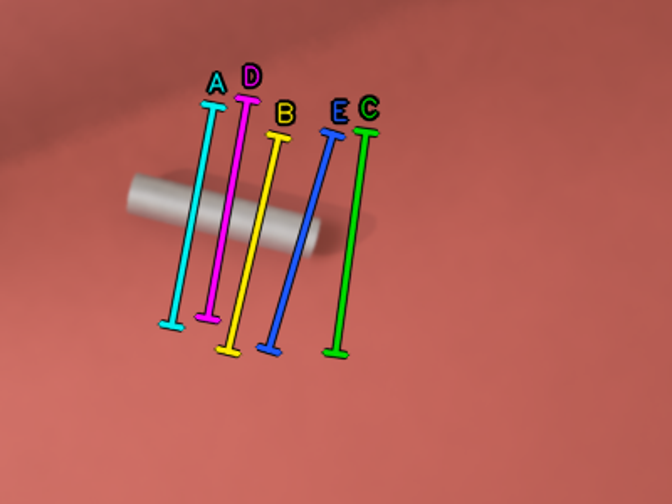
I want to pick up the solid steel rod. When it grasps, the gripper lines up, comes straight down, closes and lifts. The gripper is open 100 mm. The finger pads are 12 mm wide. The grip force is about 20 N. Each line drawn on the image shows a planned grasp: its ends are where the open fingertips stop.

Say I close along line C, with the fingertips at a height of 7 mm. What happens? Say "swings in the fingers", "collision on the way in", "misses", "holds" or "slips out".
misses
